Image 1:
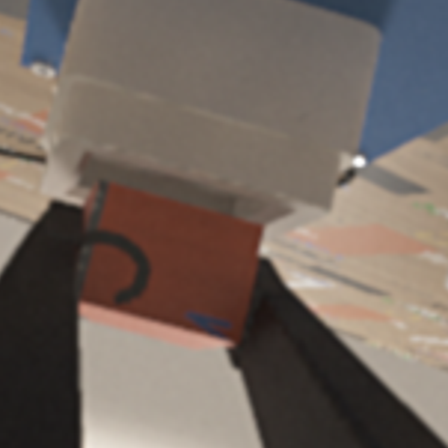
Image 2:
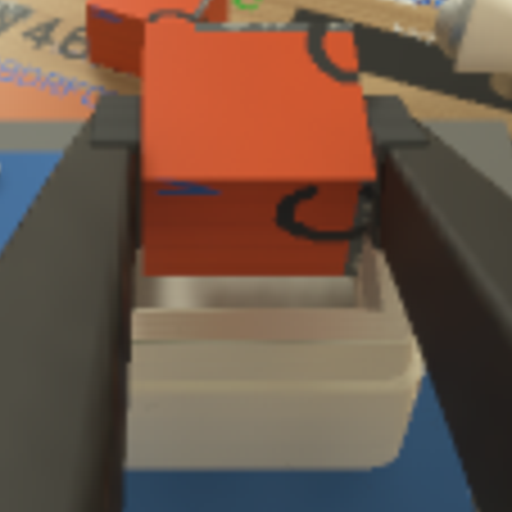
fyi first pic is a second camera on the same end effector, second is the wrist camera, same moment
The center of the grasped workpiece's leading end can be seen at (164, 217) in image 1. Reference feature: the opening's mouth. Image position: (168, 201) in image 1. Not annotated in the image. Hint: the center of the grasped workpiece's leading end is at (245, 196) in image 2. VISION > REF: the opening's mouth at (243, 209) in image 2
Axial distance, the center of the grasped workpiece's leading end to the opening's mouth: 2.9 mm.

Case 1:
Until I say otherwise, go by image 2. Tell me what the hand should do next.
It's lined up and straight, so push it straight in.
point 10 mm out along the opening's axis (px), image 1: (155, 254)
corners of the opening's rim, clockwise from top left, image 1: (95, 156), (282, 209), (227, 238), (73, 195)
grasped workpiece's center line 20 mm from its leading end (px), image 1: (138, 325)
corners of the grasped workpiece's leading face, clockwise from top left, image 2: (145, 124), (334, 124), (356, 277), (143, 277)
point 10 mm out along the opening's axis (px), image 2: (247, 163)
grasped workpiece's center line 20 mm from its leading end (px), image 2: (252, 97)
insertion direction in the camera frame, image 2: [0.00, 0.68, 0.73]
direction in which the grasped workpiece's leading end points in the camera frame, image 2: [0.00, 0.68, 0.73]
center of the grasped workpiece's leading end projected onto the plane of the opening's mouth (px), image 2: (243, 209)
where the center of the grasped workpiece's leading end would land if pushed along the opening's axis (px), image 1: (168, 201)
